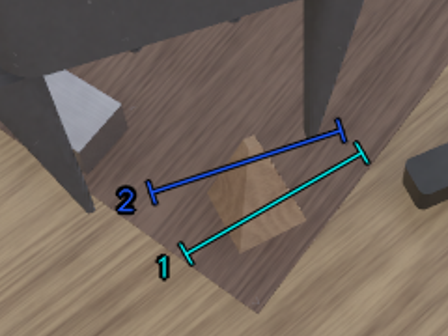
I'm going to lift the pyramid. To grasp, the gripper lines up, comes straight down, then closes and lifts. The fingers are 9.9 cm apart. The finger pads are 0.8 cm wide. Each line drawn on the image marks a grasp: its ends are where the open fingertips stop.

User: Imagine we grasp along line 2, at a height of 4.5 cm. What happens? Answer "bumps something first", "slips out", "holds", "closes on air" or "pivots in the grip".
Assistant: holds
